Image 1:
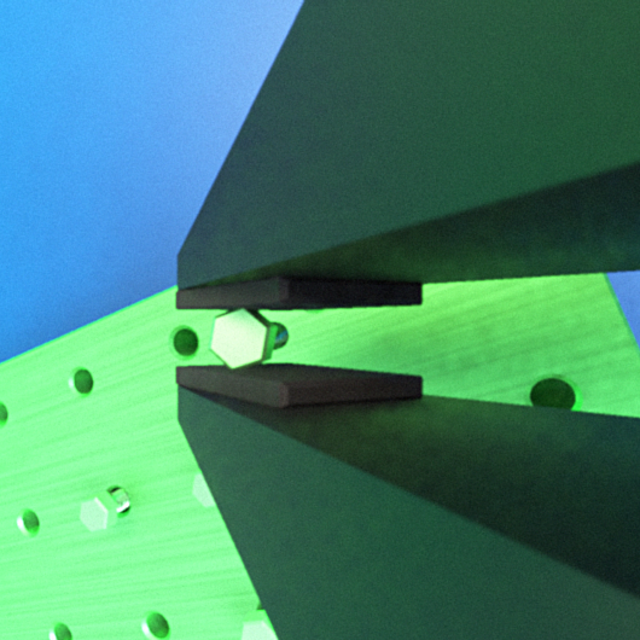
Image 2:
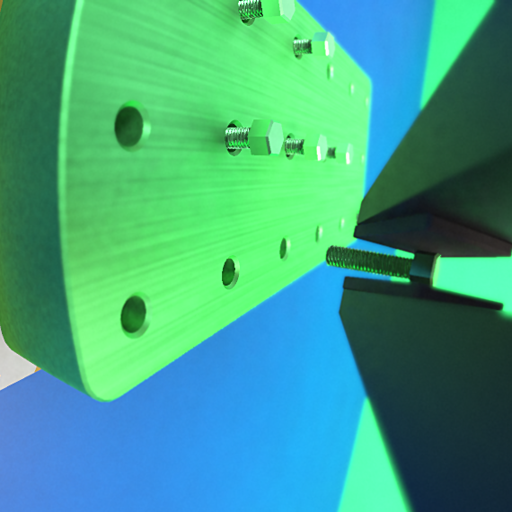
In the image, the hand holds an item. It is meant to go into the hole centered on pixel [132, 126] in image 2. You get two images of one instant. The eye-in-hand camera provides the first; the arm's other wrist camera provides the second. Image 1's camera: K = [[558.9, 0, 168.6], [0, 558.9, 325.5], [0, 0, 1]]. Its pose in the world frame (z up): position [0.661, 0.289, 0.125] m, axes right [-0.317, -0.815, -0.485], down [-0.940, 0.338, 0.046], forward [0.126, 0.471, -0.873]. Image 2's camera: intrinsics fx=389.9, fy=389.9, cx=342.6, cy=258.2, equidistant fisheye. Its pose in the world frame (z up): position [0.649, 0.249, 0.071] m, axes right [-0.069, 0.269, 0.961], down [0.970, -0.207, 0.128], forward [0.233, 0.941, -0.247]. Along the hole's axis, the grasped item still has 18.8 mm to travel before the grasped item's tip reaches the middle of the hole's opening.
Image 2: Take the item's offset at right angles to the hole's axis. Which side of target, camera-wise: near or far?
Far.
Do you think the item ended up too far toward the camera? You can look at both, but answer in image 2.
No
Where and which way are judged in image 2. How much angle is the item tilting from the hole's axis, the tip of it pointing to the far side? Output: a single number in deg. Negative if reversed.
+7
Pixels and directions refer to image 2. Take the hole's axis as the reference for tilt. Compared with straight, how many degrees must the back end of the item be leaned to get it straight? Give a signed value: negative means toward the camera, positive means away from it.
+7°
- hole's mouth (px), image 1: (553, 397)
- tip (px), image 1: (275, 335)
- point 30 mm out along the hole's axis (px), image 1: (591, 450)
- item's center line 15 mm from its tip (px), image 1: (247, 337)
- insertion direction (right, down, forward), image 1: [0.49, -0.05, 0.87]
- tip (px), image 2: (329, 255)
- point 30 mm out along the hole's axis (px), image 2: (366, 121)
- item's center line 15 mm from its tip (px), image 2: (412, 269)
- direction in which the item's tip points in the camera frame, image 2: [-0.92, -0.16, 0.36]
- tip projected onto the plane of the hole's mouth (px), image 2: (237, 242)
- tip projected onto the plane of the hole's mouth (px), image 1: (311, 328)
